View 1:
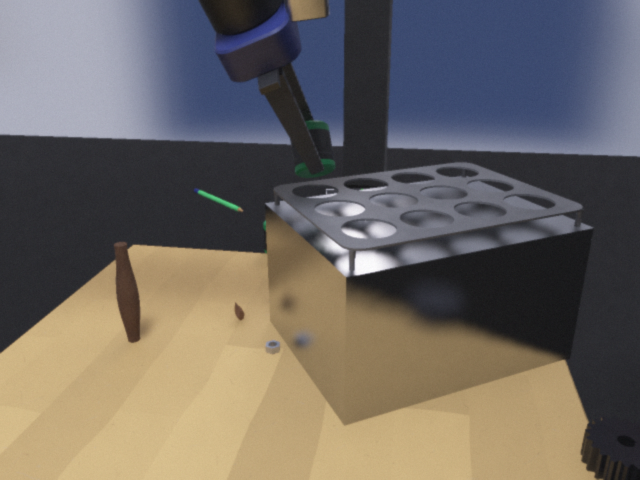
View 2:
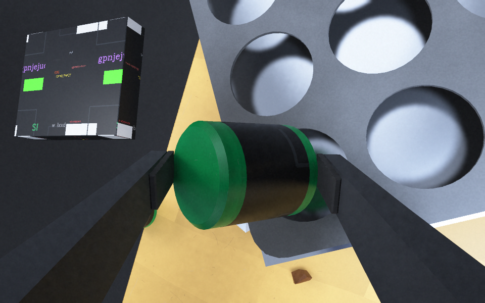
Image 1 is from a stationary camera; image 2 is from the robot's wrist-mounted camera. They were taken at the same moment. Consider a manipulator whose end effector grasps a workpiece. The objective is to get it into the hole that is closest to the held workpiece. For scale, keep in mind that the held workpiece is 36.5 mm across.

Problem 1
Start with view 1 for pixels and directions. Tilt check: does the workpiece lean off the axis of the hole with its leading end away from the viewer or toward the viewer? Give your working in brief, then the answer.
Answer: If it were straight, the workpiece would be seen about 74° from end-on
It's seen about 105° from end-on
Its tail end leans 105 - 74 = 31° away from the viewer, so its leading end points toward the viewer
Answer: toward
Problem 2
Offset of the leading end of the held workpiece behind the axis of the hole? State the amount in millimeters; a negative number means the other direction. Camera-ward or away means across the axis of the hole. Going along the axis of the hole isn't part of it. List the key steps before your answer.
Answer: View 1: leading end at [315, 172], hole at [315, 190]
View 2: leading end at [286, 169], hole at [300, 174]
Let g be the gap along the axis, d the offset away from view 1's camera, and s the offset to the right in view 1
s ≈ 0.7 mm
In view 1 it looks 16.6 mm out along the axis: 0.95 g + 0.3 d = 16.6
In view 2 it looks 5.9 mm out along the axis: 0.22 g + 0.96 d + 0.15 s = 5.9
Solving: g = 16.8 mm, d = 2.2 mm
Answer: 2.2
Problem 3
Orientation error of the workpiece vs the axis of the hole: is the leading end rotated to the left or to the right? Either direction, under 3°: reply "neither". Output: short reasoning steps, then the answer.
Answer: Leading end at [315, 172]
30 mm back along its center line: [310, 140]
If it were straight, that would be at [315, 139]
The difference has a component of 5.0 px to the left
At about 1.12 px/mm, that's 5.0 / 1.12 = 4.5 mm
Its tail end leans asin(4.5 / 30) = 9° that way, so its leading end points to the right
Answer: right
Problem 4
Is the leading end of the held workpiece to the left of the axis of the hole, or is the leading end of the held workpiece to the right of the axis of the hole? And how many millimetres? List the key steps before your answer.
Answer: Leading end at [315, 172], hole at [315, 190]
Gap along the axis ≈ 16.8 mm
Pushed straight in, it lands at [316, 190]
Its miss has a component of 0.7 px to the right
Scale that way ≈ 1.1 px/mm
Offset = 0.7 / 1.1 = 0.6 mm
Answer: 0.6 mm right
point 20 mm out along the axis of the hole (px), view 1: [315, 169]
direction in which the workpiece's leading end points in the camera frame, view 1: [0.16, 0.98, -0.15]
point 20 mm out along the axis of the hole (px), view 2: [289, 171]
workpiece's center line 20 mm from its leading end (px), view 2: [247, 172]
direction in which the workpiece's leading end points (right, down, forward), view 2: [0.81, -0.01, 0.59]
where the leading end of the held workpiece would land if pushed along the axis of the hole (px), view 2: [296, 172]
